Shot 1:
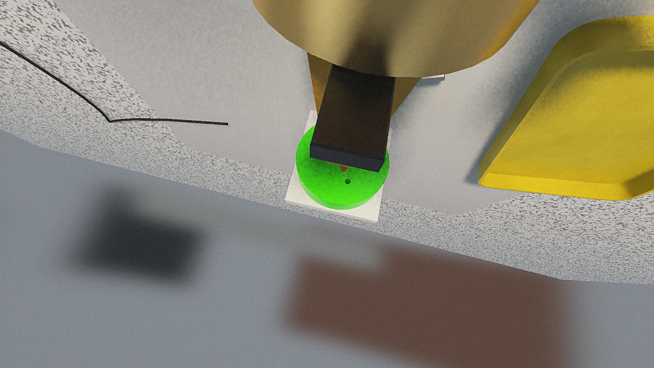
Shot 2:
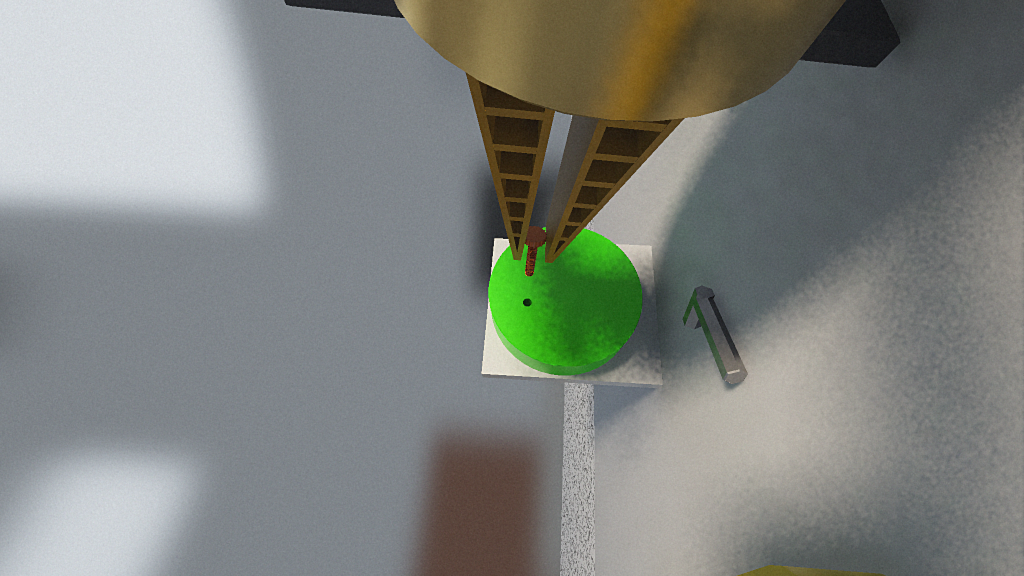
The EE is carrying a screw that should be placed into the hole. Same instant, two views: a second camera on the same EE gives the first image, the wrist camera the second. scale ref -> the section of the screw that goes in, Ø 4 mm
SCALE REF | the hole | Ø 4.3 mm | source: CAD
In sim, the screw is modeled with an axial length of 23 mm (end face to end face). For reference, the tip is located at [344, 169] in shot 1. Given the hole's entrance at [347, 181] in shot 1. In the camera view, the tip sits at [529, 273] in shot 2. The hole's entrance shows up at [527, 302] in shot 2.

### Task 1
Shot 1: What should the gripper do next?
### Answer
Tilt the screw's rear end 16° right, pivoting on its tip. Shift the screw 5.3 mm right. Then push it straight in.
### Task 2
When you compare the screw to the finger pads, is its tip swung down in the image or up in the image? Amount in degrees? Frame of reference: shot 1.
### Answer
Hard to tell from this view: somewhere between 40° up and 7° down. A closer look or another angle would help.
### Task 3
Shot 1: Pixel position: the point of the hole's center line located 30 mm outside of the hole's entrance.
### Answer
[353, 166]
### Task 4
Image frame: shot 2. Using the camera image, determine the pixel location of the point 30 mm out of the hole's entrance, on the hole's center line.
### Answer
[528, 275]
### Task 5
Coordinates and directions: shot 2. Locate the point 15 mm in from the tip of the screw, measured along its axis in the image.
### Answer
[532, 248]
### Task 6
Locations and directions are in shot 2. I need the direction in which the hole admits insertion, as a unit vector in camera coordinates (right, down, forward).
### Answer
[0.02, 0.40, 0.91]
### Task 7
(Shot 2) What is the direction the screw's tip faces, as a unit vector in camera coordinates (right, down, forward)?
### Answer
[-0.06, 0.64, 0.77]
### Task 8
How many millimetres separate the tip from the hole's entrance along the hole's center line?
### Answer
20.9 mm
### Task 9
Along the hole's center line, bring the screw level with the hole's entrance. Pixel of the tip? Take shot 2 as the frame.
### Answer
[528, 292]
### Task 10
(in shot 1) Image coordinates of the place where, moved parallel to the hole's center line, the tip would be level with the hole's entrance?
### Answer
[340, 179]
